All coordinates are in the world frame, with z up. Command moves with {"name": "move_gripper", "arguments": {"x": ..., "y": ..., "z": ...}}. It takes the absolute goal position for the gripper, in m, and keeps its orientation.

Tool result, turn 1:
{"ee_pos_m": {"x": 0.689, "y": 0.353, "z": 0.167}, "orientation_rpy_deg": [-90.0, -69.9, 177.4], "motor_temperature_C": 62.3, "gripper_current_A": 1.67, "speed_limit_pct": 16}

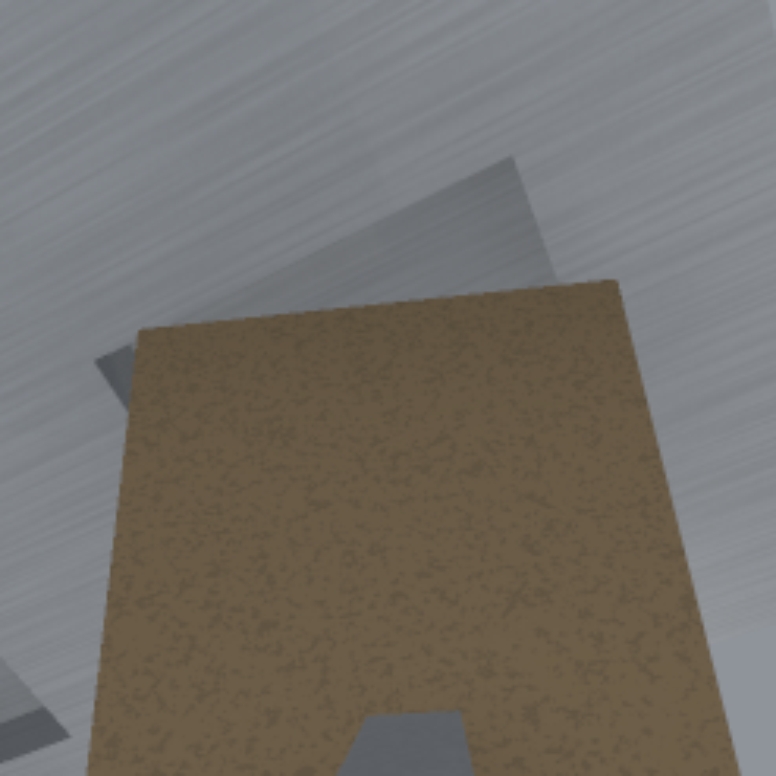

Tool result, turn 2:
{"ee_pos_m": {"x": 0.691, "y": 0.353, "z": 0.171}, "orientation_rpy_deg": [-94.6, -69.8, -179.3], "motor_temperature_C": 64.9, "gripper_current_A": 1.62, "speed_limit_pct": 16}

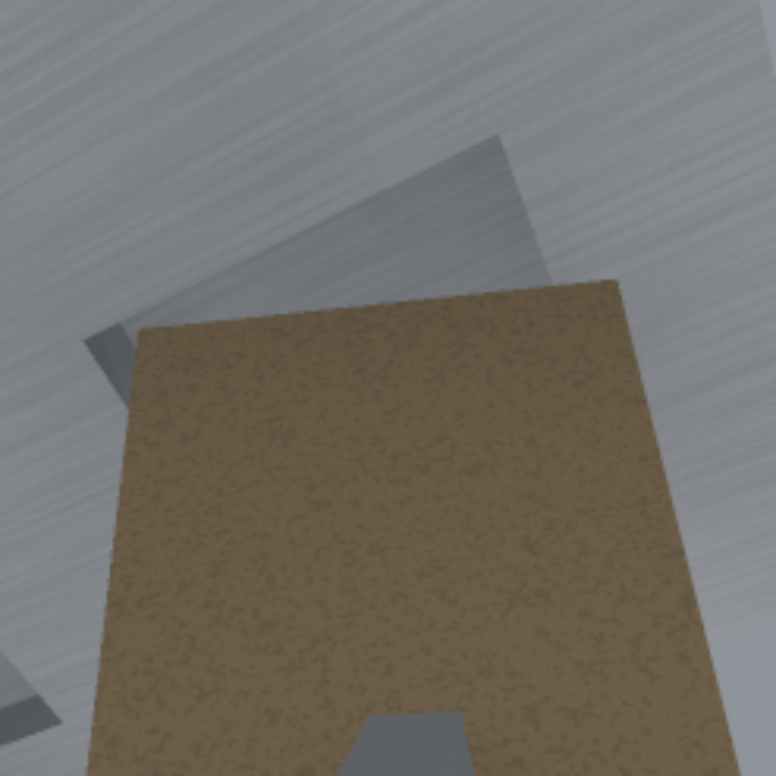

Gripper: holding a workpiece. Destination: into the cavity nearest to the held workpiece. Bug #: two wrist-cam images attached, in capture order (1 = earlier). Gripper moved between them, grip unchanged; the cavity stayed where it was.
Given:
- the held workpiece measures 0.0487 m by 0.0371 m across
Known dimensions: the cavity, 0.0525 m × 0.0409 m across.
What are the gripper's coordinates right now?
{"x": 0.691, "y": 0.353, "z": 0.171}

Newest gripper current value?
1.62 A
